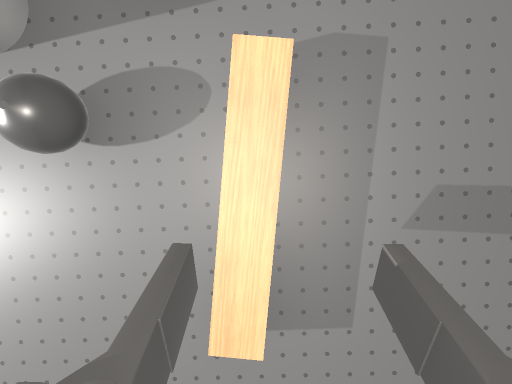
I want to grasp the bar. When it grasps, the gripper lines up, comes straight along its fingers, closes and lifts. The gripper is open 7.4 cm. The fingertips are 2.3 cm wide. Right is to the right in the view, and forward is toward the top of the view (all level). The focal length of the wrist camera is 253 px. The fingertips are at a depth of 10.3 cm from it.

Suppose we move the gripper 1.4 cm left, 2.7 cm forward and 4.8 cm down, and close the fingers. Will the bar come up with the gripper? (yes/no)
yes

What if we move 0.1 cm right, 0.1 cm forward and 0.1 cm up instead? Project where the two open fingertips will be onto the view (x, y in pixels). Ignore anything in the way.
(195, 265) and (380, 266)

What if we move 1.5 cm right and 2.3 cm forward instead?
(230, 211) and (416, 211)

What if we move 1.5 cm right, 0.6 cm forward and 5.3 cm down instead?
(241, 225) and (361, 225)
